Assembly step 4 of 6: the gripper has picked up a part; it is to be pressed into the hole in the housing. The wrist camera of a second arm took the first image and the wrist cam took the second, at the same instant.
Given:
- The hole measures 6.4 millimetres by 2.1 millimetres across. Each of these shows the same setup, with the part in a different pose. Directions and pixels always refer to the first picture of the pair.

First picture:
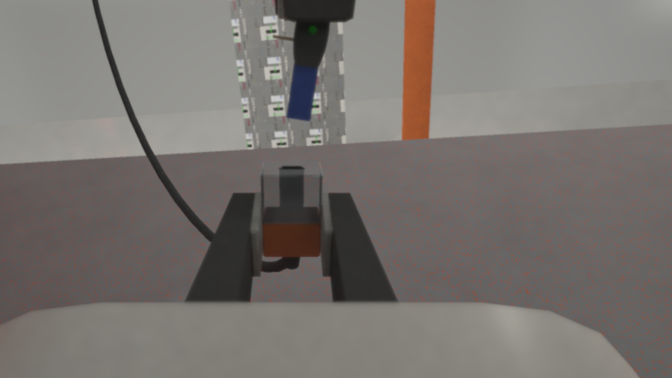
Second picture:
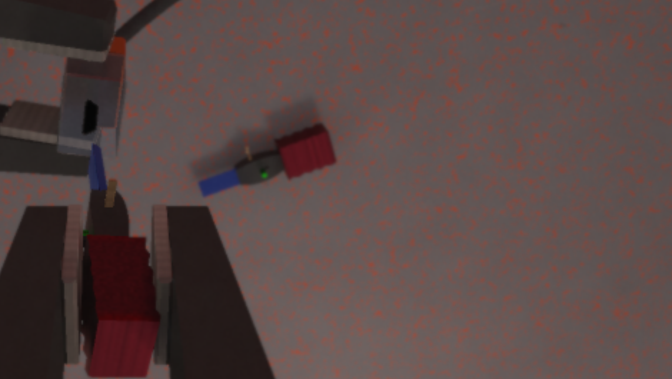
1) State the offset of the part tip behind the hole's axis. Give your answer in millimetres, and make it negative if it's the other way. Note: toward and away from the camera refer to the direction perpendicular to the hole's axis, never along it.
1.2
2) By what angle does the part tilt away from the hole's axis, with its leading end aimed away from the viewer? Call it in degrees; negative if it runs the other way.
-7
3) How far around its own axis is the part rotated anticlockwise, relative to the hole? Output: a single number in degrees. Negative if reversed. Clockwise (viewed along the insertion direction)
0

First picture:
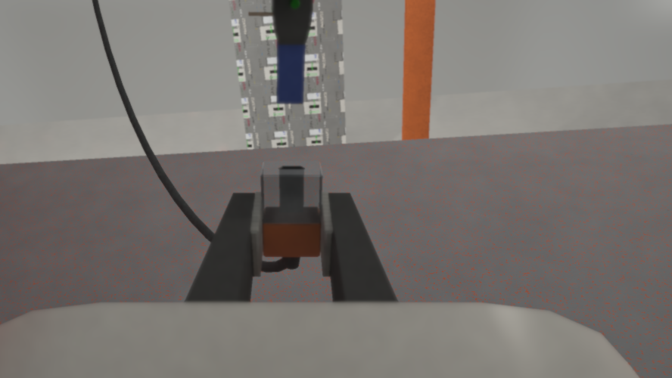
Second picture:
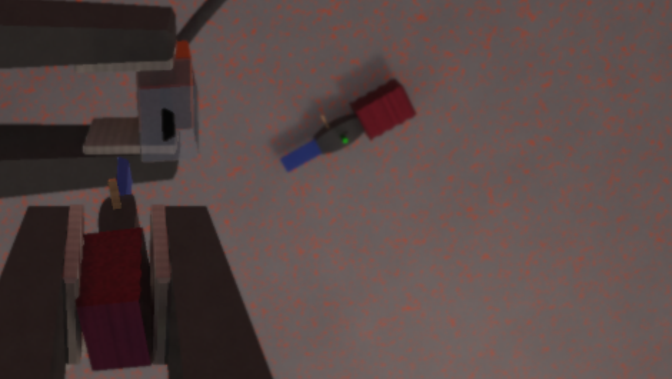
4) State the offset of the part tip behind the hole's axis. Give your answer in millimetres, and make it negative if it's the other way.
-8.2
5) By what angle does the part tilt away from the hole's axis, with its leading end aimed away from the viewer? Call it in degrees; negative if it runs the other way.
2
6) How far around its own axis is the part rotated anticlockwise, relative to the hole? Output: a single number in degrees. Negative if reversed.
5

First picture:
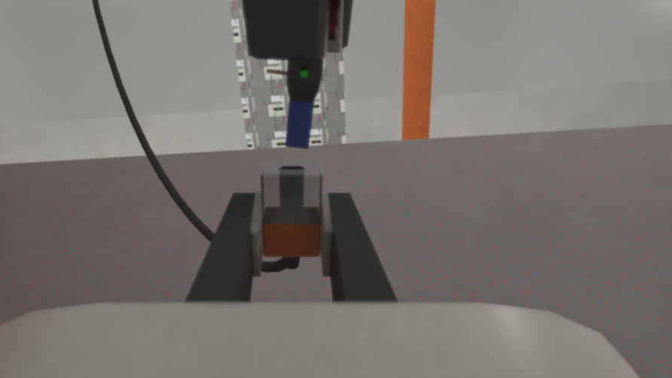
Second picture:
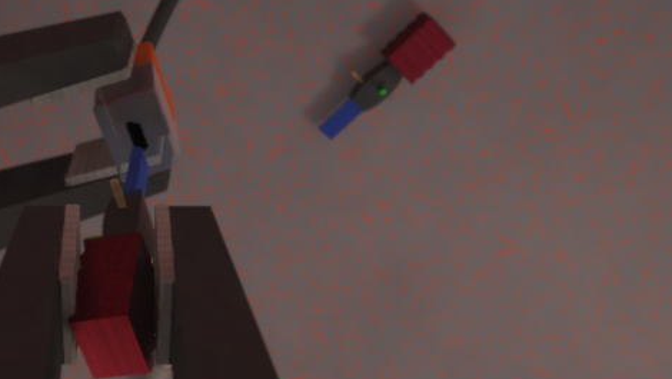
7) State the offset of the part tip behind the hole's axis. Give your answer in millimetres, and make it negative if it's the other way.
0.1
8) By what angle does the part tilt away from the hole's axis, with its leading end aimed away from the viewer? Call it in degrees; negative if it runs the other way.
9
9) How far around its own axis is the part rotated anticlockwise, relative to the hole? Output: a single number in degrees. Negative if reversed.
-3

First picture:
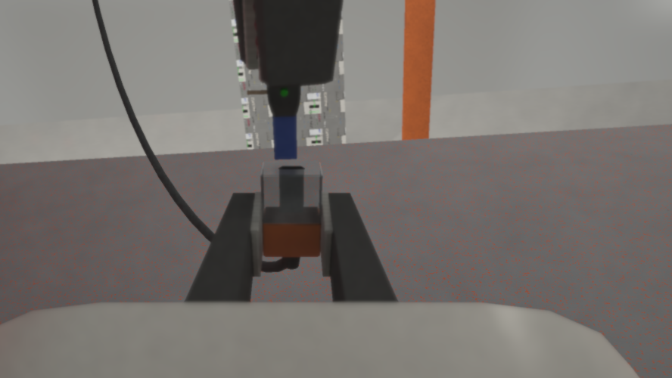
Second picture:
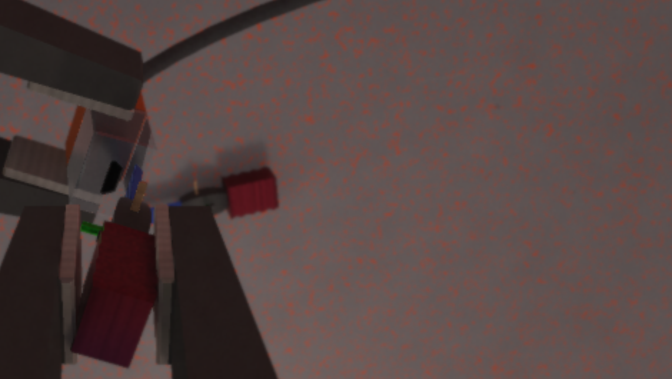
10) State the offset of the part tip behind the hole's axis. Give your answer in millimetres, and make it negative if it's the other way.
3.5
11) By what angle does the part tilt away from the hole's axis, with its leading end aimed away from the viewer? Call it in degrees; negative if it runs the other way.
11
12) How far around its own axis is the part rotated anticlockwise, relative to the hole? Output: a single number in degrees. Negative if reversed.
2

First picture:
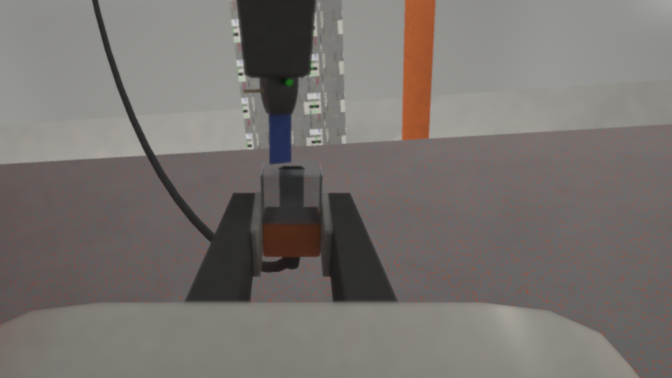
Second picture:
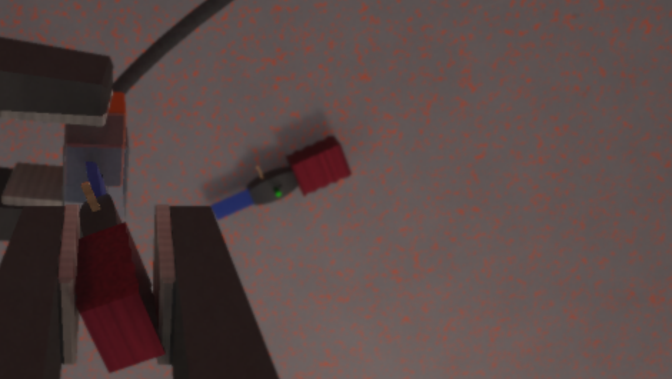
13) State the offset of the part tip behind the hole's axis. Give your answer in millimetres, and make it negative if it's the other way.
0.1
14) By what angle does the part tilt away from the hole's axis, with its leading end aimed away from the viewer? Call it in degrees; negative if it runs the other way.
-5
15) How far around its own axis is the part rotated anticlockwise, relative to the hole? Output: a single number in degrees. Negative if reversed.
22
